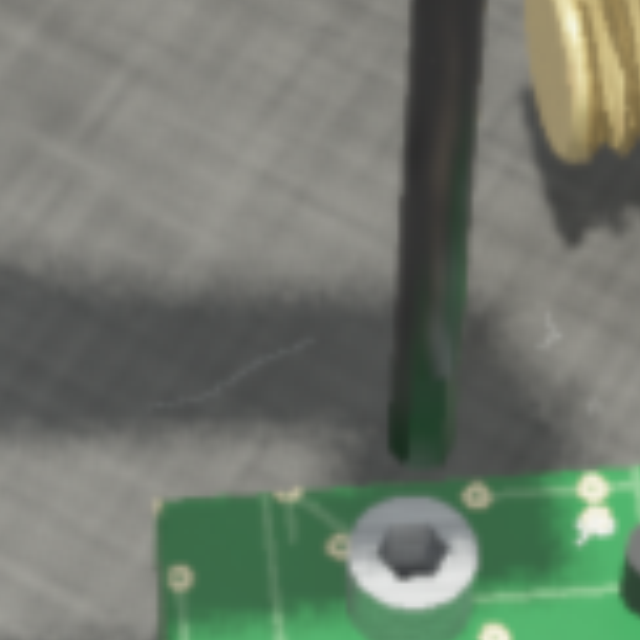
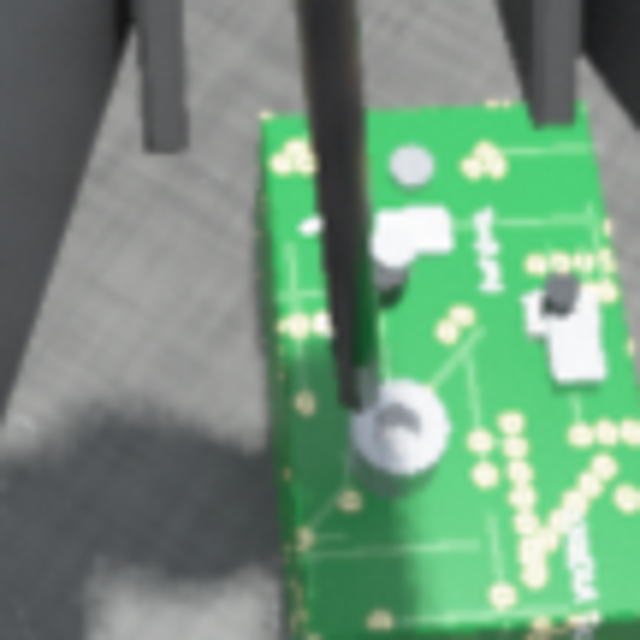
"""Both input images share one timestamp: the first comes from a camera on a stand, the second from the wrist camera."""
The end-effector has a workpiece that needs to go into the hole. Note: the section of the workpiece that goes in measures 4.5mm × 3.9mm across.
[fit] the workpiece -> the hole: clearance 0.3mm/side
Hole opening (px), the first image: (412, 551)
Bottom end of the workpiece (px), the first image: (420, 448)
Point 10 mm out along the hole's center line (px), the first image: (419, 471)
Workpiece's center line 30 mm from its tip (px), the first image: (440, 141)
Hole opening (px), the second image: (399, 426)
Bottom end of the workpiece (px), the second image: (359, 393)
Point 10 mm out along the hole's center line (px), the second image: (408, 379)
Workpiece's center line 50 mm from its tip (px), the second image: (335, 109)
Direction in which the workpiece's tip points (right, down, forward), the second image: [0.06, 0.64, 0.77]
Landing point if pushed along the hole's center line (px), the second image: (355, 422)
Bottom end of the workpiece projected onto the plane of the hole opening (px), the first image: (416, 499)
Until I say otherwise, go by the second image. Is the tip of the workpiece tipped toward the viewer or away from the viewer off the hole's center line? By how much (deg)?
Away, 1.3°
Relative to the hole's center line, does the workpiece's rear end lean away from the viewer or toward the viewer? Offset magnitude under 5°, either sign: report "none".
none
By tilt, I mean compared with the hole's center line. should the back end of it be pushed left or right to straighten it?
right
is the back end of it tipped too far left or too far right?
left
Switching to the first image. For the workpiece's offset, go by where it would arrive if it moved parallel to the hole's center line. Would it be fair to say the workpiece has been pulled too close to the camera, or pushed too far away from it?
pushed
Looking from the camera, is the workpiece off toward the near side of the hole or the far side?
Far side
